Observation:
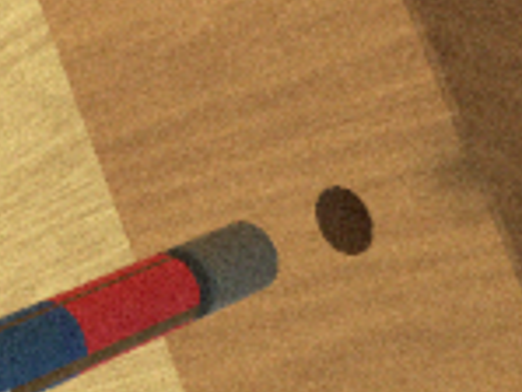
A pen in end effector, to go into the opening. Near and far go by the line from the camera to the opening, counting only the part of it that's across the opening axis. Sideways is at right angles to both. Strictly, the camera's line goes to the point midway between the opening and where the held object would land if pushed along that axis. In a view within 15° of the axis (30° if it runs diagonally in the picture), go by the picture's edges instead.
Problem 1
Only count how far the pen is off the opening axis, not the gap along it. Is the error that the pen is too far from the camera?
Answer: No

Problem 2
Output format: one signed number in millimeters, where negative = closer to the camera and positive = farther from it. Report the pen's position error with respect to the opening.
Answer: -7.9

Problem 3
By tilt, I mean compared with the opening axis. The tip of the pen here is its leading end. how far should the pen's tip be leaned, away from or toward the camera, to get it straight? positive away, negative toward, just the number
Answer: -11.0°

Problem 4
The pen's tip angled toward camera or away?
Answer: away

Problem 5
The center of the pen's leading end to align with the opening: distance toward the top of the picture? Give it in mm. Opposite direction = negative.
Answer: -0.5

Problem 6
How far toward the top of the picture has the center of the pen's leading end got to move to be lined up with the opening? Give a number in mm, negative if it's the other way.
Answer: -0.5

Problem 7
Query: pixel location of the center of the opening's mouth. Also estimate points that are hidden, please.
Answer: (343, 220)

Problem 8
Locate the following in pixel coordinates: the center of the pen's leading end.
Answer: (252, 254)

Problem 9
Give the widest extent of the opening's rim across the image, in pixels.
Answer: 74

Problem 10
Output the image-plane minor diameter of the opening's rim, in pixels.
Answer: 52

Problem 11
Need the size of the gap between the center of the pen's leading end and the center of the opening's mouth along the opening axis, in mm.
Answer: 22.1

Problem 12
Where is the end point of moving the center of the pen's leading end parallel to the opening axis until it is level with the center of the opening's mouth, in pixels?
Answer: (388, 197)

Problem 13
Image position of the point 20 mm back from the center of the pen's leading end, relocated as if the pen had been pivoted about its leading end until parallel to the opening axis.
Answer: (112, 311)

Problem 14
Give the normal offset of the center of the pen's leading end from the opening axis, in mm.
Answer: 7.9
